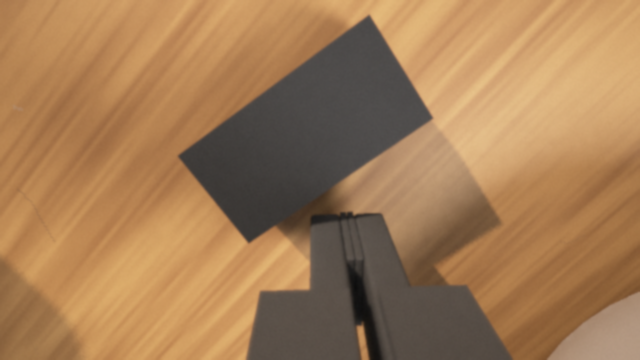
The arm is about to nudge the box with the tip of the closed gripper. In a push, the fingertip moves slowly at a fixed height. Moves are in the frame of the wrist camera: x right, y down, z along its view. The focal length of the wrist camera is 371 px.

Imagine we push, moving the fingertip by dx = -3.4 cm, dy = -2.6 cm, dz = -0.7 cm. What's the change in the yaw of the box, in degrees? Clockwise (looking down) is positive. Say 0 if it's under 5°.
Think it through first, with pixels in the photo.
The push goes from (346, 241) to (245, 165).
In the photo, it goes mostly left.
The center of mass is at (305, 131).
The push's line passes below the center of mass.
Pushing left, below the center of mass, turns it clockwise.
Answer: 44

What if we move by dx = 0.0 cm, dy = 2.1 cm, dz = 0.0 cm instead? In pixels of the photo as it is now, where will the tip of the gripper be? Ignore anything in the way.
(346, 299)

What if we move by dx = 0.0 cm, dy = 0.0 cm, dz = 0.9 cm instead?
(344, 237)
